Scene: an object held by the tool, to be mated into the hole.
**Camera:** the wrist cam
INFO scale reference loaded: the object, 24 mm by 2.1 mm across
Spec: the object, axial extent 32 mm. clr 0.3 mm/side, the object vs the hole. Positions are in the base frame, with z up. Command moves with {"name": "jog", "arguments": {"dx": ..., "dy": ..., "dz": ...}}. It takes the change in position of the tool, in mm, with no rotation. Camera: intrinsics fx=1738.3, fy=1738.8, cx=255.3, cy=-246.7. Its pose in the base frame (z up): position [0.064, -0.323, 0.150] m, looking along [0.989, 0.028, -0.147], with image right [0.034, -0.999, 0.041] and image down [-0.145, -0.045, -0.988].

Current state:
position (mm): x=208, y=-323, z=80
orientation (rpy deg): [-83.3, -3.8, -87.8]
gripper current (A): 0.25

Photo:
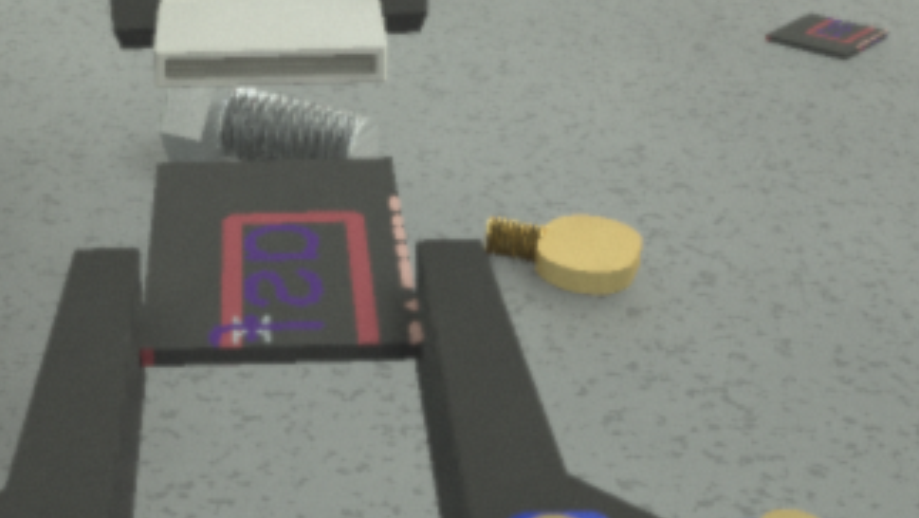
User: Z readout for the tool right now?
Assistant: 80
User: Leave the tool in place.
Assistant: {"name": "jog", "arguments": {"dx": 0, "dy": 0, "dz": 0}}
